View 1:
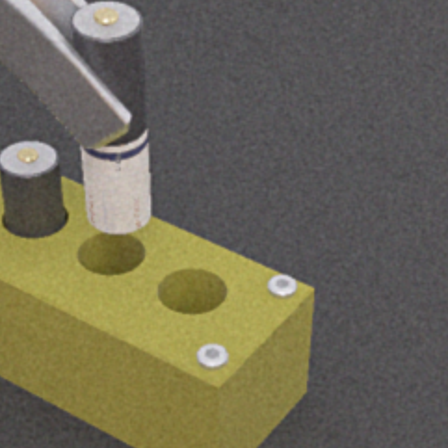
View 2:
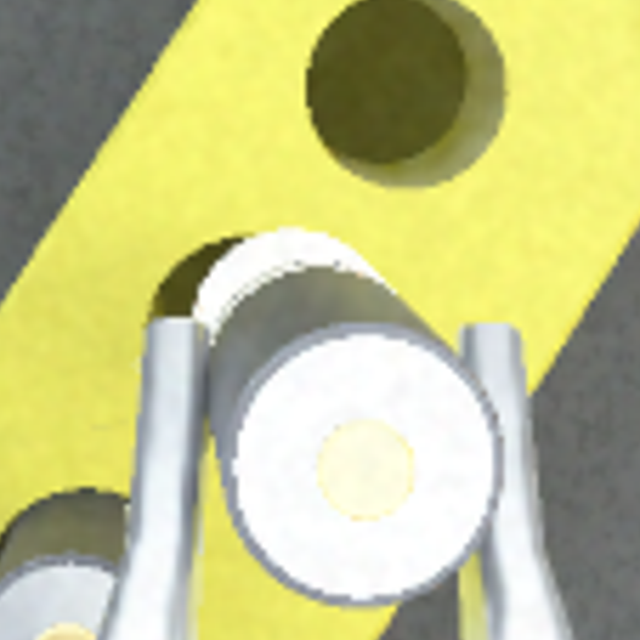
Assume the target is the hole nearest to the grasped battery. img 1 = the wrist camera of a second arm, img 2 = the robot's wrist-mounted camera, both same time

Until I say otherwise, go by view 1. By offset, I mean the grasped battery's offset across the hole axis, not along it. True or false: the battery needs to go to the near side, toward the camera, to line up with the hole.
False
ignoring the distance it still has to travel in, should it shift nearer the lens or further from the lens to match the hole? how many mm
further from the lens, 3.4 mm
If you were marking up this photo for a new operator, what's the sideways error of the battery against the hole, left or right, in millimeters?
Right, 2.3 mm
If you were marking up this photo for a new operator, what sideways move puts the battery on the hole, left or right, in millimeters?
Left, 2.3 mm
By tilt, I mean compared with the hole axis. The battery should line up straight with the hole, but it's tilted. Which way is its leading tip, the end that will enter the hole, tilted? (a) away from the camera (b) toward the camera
a
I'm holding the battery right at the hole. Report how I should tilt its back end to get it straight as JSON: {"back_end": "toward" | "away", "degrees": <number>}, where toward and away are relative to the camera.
{"back_end": "away", "degrees": 3}
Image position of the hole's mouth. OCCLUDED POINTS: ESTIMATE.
[111, 253]
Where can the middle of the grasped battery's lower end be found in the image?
[119, 213]
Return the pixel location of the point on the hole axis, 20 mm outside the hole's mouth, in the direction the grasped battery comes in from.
[106, 184]
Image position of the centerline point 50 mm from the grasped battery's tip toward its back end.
[106, 19]
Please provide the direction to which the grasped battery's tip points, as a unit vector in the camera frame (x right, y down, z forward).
[-0.04, 0.67, 0.74]
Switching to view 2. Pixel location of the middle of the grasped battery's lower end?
[291, 328]
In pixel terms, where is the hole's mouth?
[247, 338]
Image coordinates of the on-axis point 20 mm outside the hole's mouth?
[248, 379]
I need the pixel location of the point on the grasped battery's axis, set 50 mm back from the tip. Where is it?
[365, 466]
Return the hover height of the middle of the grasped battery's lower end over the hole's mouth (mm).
14.2 mm
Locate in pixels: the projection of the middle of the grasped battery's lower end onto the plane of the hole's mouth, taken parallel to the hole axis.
[287, 303]
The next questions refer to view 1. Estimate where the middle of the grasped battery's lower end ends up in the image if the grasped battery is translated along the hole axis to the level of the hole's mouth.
[122, 262]
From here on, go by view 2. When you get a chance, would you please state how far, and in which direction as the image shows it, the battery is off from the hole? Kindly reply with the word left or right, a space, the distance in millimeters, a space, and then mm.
right 3.1 mm
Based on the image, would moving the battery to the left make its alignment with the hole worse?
No
